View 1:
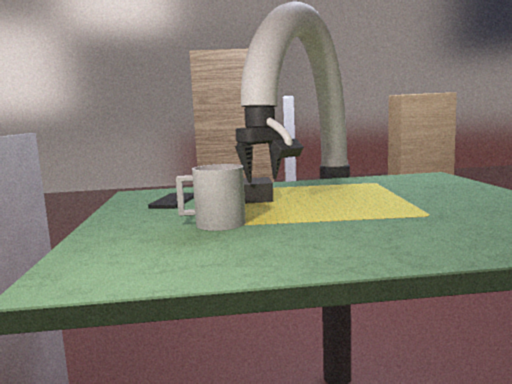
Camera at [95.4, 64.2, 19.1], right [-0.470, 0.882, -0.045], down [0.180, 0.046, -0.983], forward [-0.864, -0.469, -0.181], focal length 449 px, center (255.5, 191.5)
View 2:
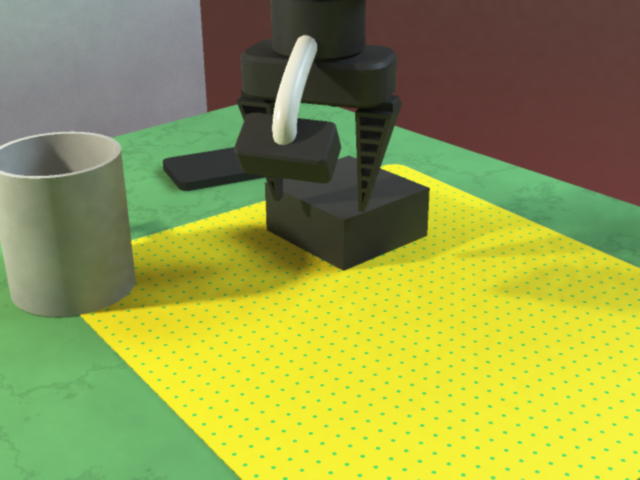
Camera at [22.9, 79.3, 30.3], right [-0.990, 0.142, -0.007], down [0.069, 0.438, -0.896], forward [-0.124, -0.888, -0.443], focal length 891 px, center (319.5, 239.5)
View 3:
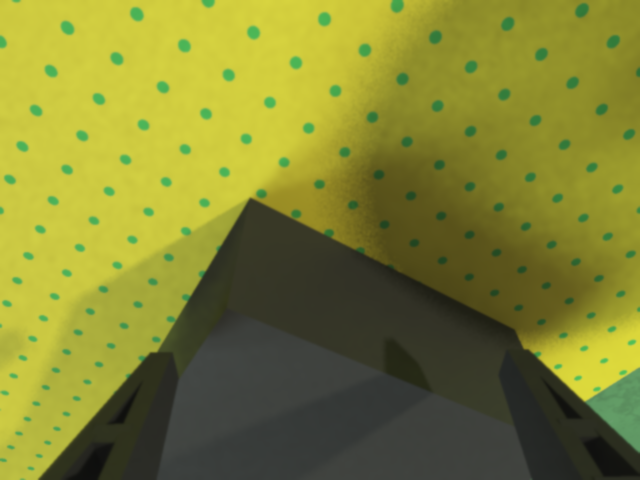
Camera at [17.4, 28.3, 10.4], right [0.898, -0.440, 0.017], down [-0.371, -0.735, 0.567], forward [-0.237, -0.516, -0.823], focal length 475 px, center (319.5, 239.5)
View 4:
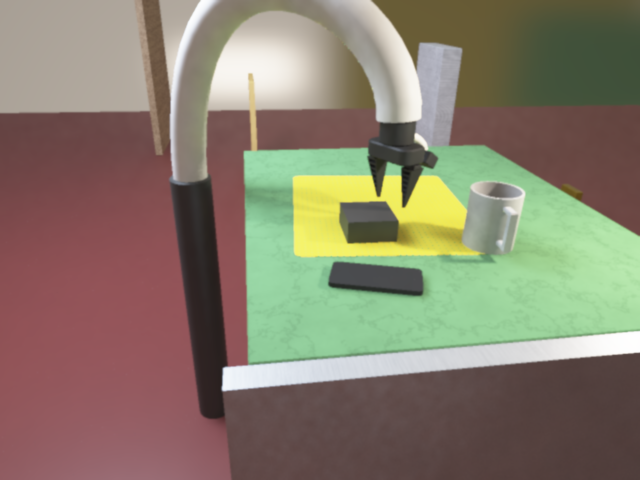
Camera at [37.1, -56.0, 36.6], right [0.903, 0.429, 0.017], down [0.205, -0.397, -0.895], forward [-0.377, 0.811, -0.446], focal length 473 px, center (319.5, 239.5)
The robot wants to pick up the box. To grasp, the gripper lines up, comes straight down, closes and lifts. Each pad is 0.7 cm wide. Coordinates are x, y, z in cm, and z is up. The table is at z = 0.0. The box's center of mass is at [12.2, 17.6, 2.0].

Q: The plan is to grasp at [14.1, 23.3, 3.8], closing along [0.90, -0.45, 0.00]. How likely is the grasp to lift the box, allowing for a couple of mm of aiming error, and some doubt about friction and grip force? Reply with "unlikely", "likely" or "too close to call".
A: unlikely
